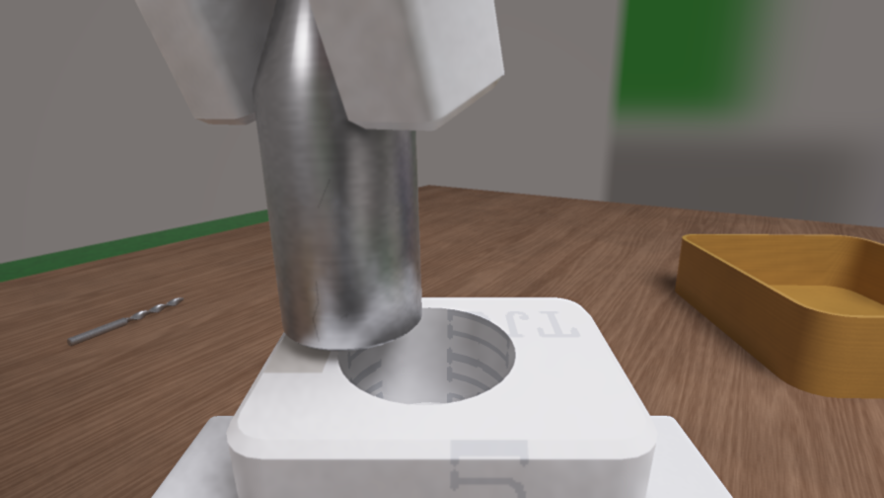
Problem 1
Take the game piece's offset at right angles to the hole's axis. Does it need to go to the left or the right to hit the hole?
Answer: right
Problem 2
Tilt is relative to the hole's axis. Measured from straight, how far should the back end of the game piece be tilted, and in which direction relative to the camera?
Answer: 3.3°, toward the camera
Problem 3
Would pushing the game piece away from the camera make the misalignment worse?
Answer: Yes
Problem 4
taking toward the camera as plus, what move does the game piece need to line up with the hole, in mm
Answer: +7 mm
